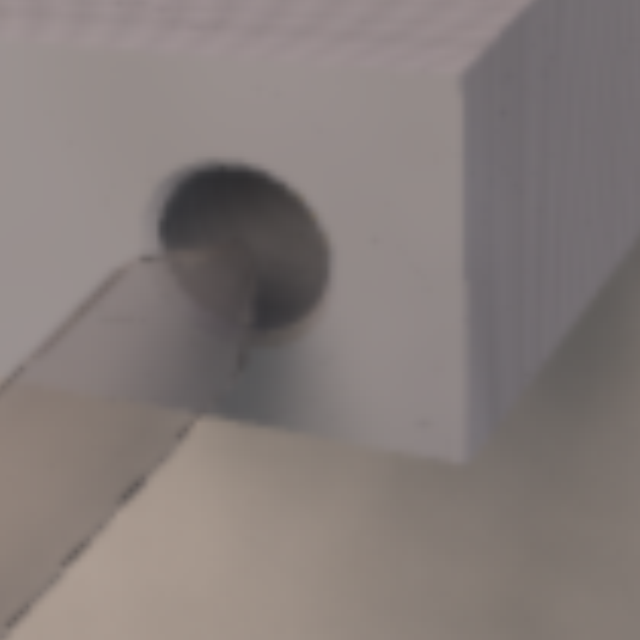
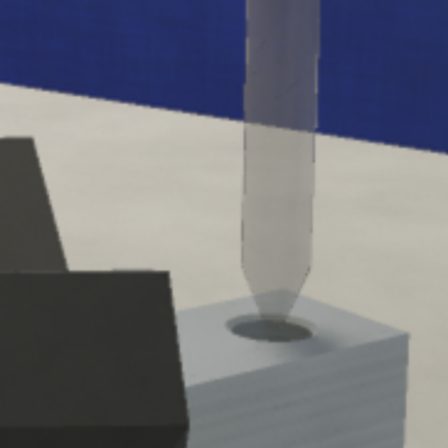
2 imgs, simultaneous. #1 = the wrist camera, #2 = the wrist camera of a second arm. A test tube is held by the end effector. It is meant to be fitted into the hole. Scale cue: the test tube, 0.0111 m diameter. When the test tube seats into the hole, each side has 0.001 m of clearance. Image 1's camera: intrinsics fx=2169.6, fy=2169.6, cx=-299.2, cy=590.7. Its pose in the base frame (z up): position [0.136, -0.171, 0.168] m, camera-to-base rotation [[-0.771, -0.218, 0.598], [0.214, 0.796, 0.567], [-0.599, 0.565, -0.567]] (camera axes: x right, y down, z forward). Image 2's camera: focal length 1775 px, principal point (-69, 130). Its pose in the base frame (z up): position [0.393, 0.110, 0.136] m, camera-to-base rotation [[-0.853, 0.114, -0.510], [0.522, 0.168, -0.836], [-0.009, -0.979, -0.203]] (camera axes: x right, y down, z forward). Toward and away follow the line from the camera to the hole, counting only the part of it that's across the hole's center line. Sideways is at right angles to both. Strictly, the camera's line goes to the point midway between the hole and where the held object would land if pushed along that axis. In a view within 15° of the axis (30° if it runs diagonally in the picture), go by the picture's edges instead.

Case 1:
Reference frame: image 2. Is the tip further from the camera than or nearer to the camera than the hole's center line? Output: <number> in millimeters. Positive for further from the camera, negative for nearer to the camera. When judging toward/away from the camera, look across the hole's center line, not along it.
+0.2

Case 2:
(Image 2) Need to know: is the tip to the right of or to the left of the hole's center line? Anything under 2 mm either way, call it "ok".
ok
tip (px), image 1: (240, 258)
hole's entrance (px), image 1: (236, 256)
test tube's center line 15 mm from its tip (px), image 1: (136, 367)
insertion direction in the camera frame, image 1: [0.60, -0.57, 0.57]
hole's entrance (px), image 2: (271, 327)
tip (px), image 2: (273, 326)
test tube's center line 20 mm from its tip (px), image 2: (277, 206)
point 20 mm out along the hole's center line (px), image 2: (275, 207)
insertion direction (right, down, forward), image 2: [0.01, 0.98, 0.20]
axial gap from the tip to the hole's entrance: 0.2 mm
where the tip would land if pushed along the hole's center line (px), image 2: (273, 327)
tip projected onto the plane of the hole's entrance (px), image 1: (241, 257)

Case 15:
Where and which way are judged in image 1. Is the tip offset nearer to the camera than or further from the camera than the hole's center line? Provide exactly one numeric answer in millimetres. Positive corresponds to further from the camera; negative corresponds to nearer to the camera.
-0.2

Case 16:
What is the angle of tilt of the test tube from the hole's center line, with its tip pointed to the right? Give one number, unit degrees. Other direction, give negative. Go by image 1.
0
